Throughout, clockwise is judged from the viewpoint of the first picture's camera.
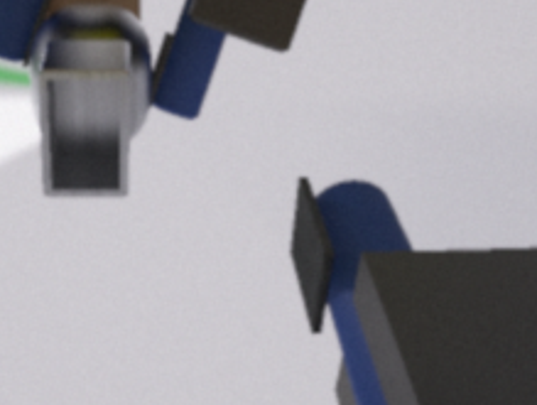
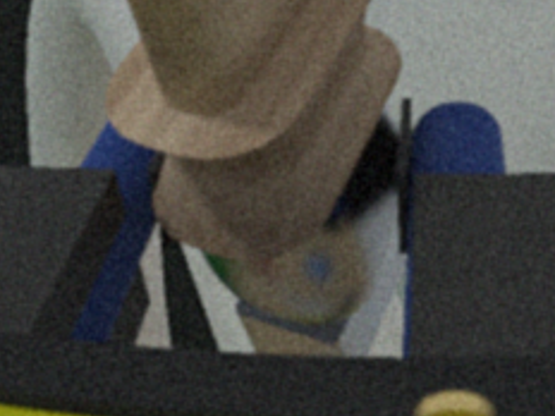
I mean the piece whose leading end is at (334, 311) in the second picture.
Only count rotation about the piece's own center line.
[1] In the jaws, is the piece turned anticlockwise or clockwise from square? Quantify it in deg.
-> 18.5° anticlockwise

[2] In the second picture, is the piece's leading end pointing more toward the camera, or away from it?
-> Away
